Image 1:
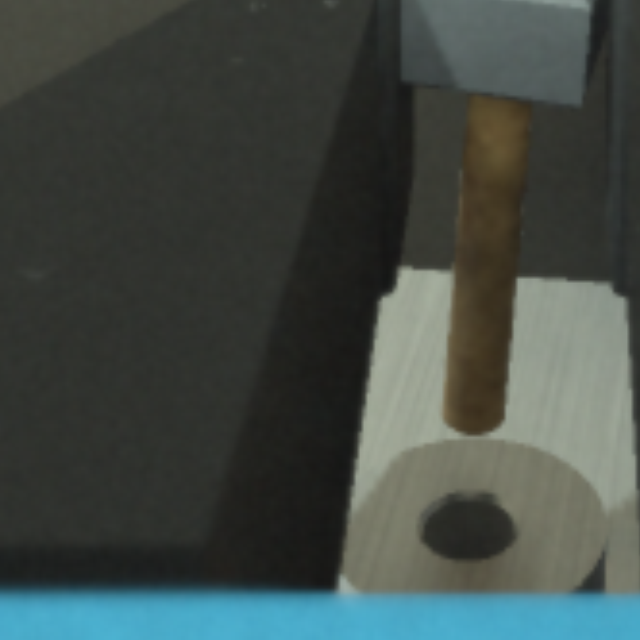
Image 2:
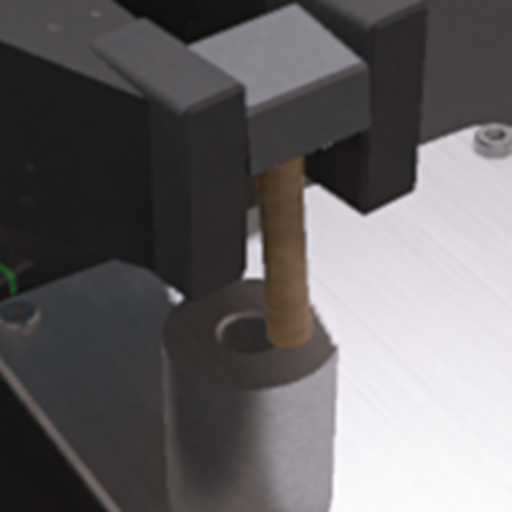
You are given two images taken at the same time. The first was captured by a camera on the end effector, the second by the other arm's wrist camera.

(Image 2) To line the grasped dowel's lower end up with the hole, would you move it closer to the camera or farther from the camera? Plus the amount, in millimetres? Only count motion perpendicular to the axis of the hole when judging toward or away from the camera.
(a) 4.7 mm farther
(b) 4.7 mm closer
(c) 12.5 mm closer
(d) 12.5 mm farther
a

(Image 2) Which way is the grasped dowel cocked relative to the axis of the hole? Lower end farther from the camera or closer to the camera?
farther
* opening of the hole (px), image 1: [469, 525]
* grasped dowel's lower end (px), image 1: [472, 420]
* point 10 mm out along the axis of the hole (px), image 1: [469, 388]
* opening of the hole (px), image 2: [250, 332]
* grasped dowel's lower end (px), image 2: [289, 336]
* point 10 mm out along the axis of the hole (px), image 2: [249, 254]
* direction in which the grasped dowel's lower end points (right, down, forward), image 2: [0.16, 0.71, 0.69]
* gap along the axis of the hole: 3.4 mm
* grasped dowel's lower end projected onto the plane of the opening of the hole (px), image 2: [288, 362]
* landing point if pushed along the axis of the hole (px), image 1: [472, 464]

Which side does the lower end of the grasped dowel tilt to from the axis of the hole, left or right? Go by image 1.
left
